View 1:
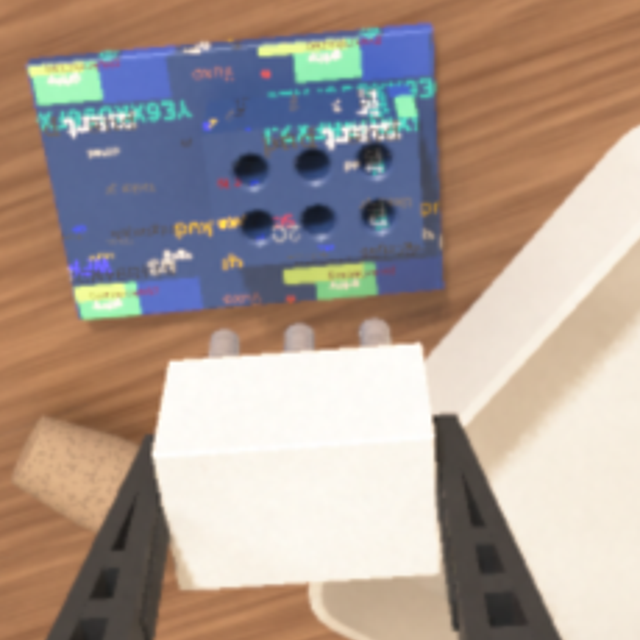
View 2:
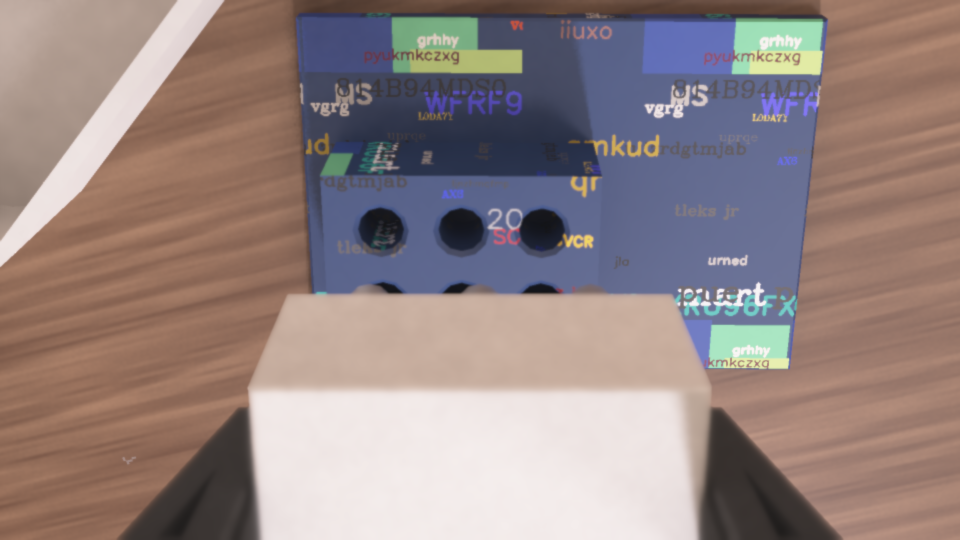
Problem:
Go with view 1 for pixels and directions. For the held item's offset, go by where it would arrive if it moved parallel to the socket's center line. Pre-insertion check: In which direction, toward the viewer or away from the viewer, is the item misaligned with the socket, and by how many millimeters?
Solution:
Away from the viewer, 9 mm

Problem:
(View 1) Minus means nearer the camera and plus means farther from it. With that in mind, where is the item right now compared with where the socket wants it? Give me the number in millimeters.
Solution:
+9 mm

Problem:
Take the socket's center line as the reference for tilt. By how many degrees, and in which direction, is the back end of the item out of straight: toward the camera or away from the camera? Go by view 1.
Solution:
2°, away from the camera

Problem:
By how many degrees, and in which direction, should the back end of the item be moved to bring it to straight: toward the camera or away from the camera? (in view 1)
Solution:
2°, toward the camera

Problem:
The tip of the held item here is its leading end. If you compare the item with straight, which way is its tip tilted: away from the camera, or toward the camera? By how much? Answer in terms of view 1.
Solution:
Toward the camera, 2 degrees

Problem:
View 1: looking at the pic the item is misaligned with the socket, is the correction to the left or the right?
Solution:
to the right
